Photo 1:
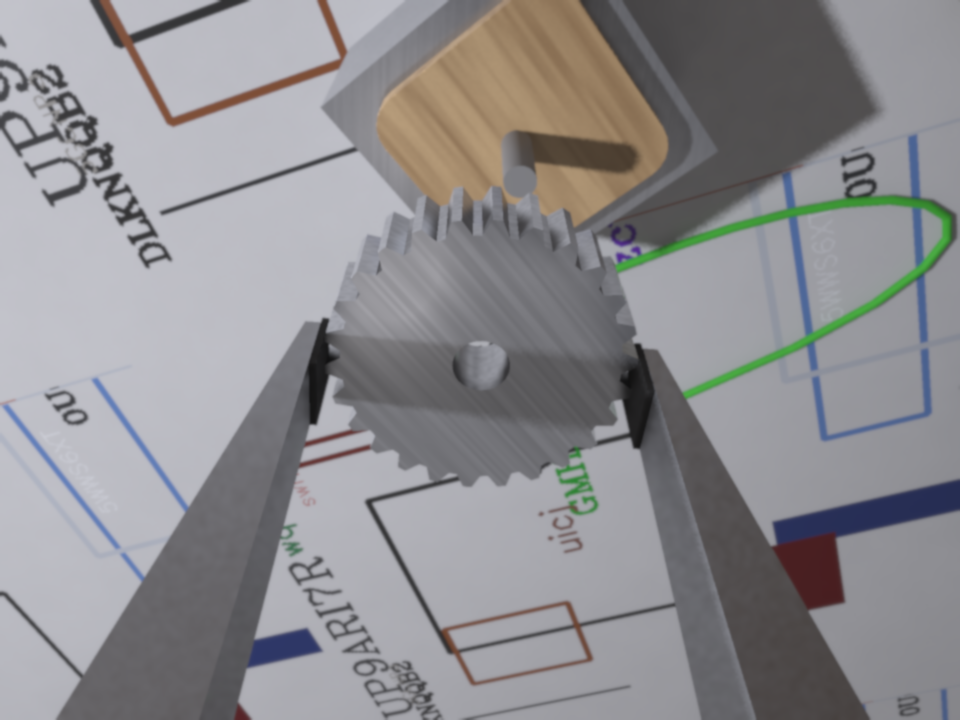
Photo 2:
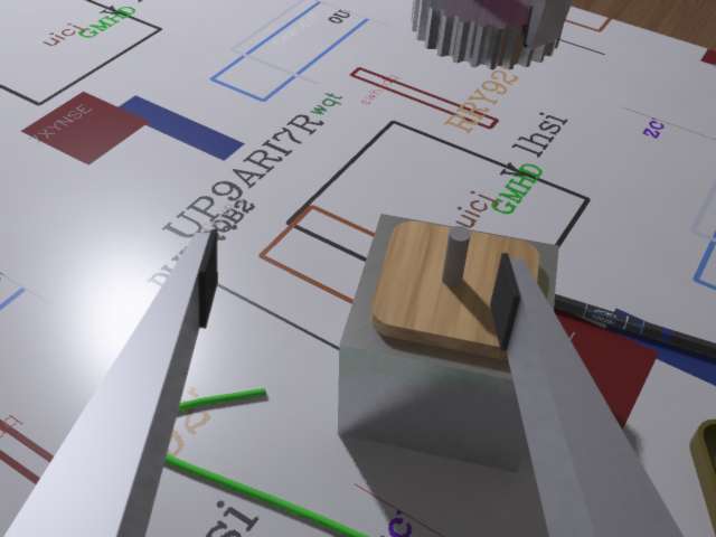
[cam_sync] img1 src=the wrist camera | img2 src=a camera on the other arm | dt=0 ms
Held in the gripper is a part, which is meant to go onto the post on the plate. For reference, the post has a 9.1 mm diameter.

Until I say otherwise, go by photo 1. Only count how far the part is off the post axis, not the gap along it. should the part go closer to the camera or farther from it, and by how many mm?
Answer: farther from the camera, 8.5 mm
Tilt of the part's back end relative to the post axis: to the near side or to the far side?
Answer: Near side
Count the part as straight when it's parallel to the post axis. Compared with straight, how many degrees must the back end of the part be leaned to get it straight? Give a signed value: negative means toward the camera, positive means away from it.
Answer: +2°
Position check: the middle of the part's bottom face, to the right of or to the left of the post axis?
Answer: Left
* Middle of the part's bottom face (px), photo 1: (481, 323)
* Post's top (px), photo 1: (520, 182)
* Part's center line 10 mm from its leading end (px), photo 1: (481, 352)
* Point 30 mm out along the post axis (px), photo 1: (525, 230)
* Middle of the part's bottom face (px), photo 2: (484, 30)
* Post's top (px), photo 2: (459, 233)
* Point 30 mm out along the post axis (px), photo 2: (469, 177)
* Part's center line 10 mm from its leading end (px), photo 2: (489, 3)
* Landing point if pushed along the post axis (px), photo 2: (455, 211)
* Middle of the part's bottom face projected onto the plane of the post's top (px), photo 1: (480, 153)
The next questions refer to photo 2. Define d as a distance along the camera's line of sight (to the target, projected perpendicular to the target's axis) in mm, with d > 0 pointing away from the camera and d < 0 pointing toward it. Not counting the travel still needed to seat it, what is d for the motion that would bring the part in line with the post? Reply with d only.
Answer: -12.8
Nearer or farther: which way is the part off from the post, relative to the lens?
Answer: Farther
